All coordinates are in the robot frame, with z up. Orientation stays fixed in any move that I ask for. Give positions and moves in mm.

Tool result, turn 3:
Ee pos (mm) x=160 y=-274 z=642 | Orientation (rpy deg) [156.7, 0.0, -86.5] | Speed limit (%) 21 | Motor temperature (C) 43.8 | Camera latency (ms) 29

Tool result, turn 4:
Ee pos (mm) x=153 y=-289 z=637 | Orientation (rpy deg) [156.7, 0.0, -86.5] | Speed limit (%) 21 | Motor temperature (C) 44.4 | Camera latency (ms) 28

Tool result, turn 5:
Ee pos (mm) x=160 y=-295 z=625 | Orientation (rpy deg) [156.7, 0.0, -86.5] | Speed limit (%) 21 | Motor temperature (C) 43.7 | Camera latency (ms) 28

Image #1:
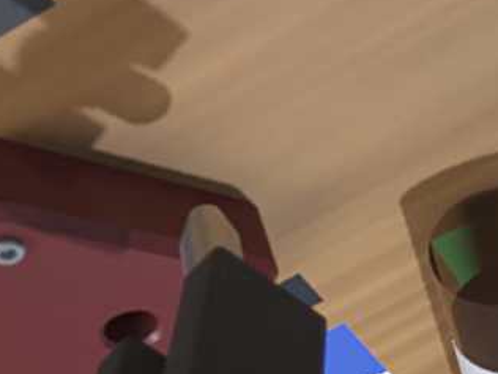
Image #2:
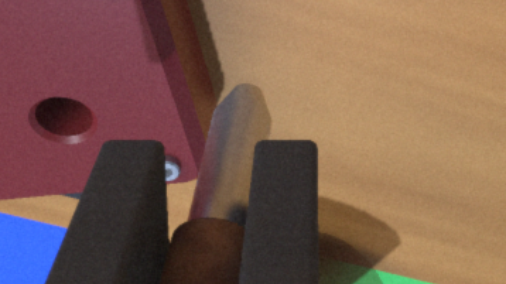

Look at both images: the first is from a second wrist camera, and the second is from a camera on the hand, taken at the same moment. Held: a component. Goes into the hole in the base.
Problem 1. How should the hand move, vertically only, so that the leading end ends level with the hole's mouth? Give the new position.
x=160 y=-295 z=623

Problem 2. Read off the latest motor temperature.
43.7 C

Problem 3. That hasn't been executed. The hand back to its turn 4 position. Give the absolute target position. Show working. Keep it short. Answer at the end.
Now at x=160 y=-295 z=625
Move by x=-7 y=6 z=12
x: 160 - 7 = 153
y: -295 + 6 = -289
z: 625 + 12 = 637
So: x=153 y=-289 z=637
